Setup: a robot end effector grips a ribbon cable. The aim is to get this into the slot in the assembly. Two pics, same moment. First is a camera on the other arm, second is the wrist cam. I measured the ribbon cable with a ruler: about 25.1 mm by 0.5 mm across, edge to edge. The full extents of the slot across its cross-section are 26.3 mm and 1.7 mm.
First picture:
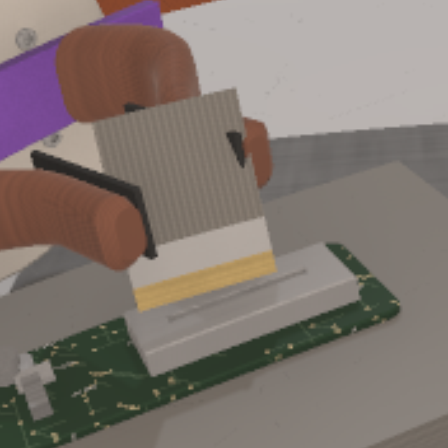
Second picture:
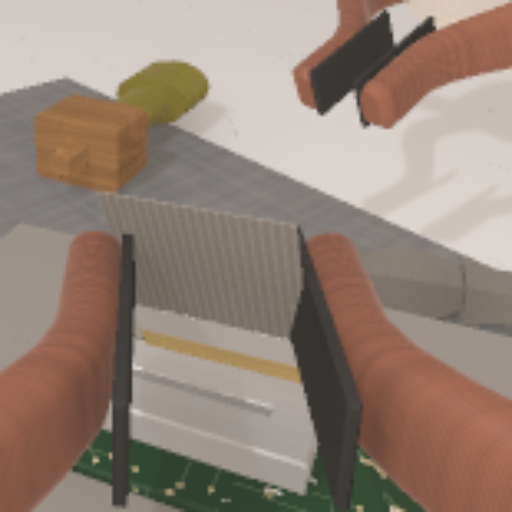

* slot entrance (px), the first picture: [238, 293]
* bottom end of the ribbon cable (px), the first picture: [208, 291]
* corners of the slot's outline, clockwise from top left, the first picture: [167, 316], [303, 267], [307, 271], [170, 321]
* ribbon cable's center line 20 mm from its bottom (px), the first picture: [181, 178]
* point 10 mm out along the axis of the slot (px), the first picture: [228, 245]
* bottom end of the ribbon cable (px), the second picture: [225, 362]
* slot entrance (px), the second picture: [182, 385]
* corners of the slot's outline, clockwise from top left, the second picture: [103, 357], [272, 407], [269, 415], [98, 364]
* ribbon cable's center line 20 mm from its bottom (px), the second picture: [206, 276]
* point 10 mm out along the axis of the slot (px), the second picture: [184, 328]
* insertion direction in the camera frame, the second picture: [-0.01, 0.93, 0.36]
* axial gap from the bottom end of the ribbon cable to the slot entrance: 4 mm
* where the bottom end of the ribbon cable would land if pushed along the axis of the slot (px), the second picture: [224, 385]
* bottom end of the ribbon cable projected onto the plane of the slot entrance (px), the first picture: [213, 310]
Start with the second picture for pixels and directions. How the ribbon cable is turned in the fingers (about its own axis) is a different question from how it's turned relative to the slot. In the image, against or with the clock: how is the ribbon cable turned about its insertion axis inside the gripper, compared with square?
with the clock
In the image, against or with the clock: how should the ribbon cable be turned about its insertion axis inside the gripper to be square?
against the clock
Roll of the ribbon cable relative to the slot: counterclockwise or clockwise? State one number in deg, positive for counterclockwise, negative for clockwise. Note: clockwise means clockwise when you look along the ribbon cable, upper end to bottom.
-1
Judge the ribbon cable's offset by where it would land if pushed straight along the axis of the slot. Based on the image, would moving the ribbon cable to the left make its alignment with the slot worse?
No
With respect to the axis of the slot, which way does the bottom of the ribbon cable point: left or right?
right
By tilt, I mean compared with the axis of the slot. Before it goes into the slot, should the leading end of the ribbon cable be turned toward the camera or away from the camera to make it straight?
toward
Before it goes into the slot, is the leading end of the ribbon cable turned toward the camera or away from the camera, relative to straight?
away
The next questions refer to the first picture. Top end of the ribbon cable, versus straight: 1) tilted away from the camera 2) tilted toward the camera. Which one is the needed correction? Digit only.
2
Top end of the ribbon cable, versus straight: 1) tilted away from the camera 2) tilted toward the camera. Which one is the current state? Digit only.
1
